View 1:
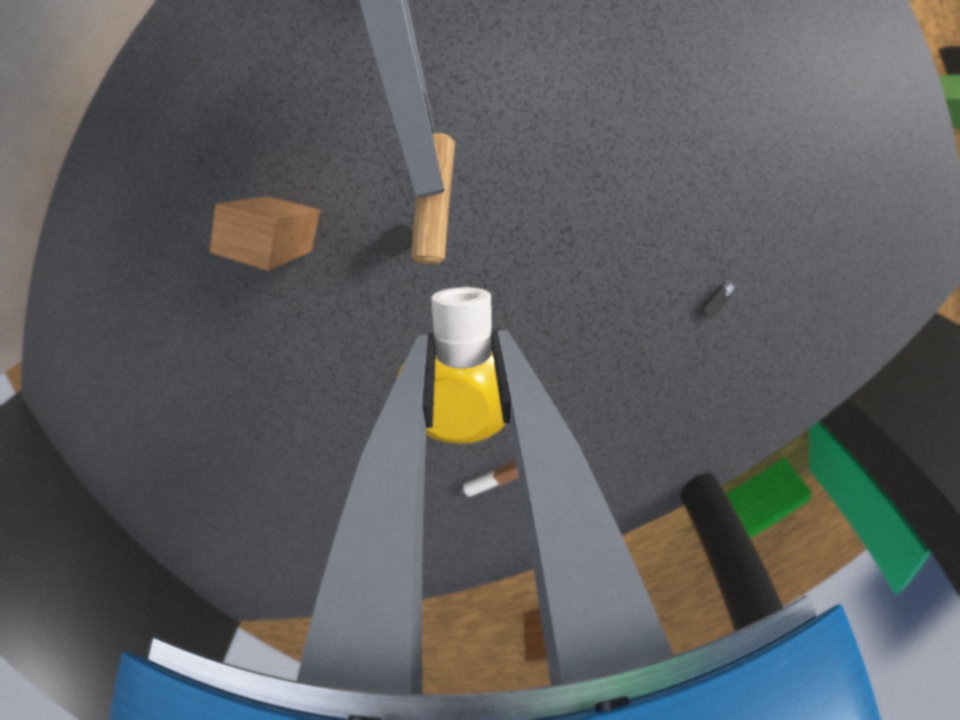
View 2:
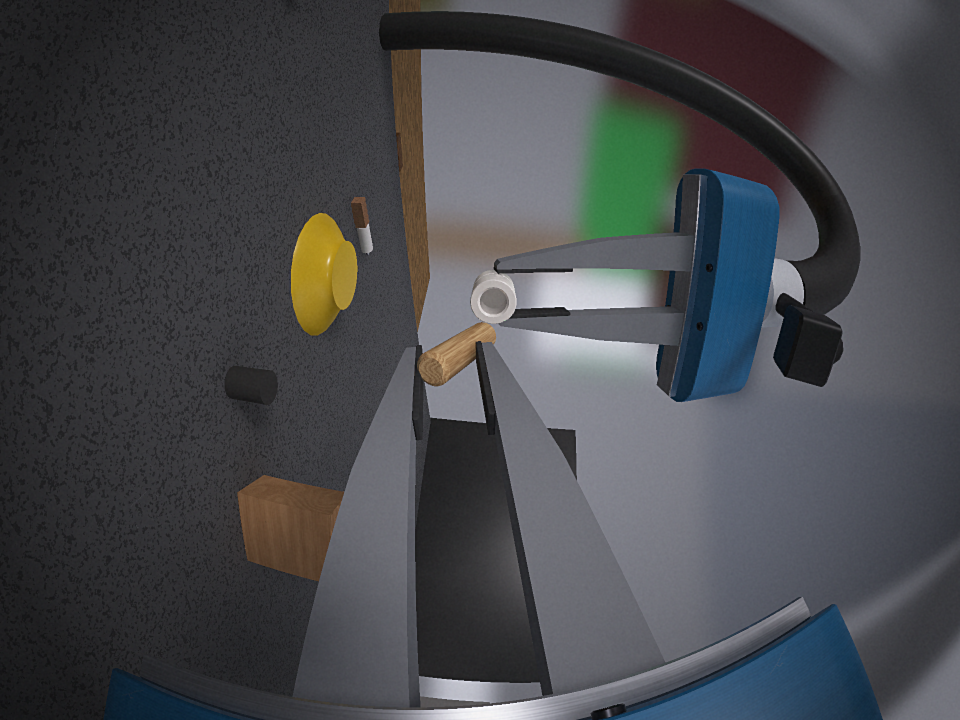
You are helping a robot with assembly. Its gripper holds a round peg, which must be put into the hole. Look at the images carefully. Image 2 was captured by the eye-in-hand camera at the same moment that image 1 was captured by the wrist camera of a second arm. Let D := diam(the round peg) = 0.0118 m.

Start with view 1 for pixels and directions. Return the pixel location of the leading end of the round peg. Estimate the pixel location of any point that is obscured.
(427, 262)
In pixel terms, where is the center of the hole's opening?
(460, 295)
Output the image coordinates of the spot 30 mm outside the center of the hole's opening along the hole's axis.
(456, 208)
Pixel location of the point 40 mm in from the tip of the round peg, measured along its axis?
(437, 157)
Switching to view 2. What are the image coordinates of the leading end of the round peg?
(484, 335)
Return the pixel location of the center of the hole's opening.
(493, 302)
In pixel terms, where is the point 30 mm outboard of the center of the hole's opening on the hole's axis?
(493, 325)
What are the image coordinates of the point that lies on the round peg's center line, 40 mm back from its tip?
(442, 362)
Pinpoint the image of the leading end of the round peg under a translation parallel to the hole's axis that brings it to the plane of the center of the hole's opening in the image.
(485, 325)
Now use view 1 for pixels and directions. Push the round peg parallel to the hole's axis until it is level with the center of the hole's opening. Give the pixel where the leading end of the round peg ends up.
(429, 293)
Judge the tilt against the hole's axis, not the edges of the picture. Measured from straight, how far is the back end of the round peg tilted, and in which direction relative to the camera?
19°, away from the camera
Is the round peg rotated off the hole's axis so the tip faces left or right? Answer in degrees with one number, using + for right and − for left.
-8
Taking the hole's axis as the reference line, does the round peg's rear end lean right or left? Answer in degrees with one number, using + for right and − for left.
8
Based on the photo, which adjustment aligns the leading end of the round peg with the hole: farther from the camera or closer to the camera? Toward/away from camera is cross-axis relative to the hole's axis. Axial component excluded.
Closer
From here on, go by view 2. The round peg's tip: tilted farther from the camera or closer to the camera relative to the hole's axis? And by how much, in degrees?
Farther, 6°
